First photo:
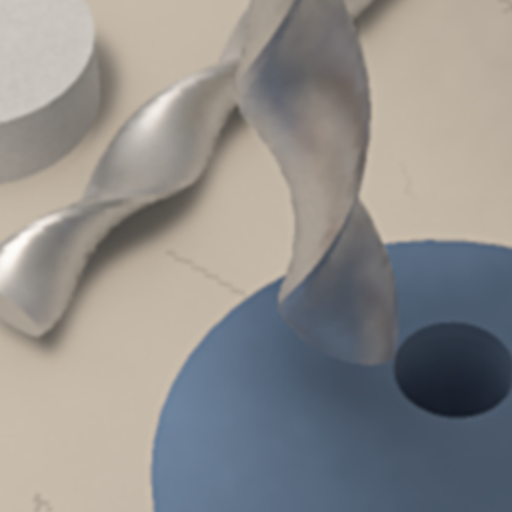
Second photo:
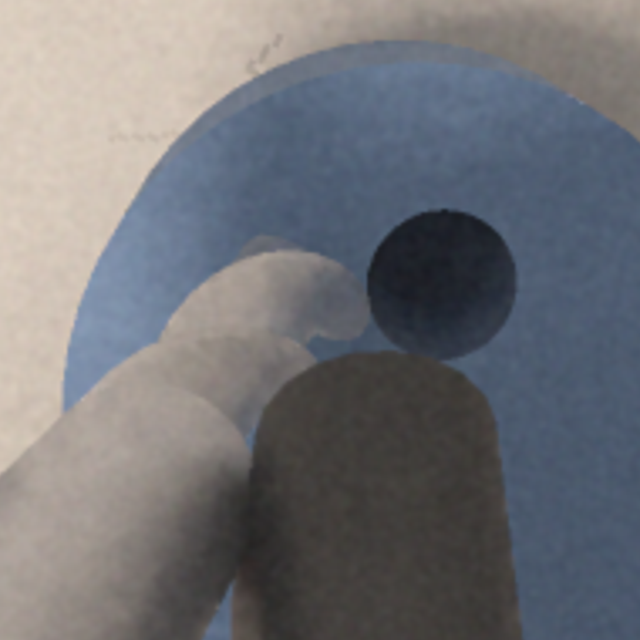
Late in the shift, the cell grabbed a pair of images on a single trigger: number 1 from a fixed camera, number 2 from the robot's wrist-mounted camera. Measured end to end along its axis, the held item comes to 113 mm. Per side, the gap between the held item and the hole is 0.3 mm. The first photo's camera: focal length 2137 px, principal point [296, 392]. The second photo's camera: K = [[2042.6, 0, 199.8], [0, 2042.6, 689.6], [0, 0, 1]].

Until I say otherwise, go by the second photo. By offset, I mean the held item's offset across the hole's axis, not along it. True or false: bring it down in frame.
True

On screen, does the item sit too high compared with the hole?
Yes

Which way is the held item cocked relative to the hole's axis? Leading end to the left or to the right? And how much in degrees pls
Right, 7.2°
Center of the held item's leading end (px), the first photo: [343, 336]
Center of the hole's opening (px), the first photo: [454, 369]
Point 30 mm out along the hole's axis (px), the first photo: [476, 163]
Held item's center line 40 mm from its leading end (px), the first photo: [293, 43]
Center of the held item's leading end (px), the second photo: [304, 288]
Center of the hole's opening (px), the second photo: [441, 285]
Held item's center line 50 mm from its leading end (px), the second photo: [194, 433]
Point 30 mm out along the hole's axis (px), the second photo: [470, 359]
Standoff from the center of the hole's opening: 6 mm
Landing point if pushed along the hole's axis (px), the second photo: [303, 275]
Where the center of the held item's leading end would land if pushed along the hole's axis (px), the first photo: [342, 374]

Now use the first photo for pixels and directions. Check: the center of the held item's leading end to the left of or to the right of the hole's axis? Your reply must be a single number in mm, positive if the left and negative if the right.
11

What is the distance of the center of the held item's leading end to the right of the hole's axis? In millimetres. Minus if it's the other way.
-11

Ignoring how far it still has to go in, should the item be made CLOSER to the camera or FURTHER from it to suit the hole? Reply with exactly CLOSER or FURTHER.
FURTHER
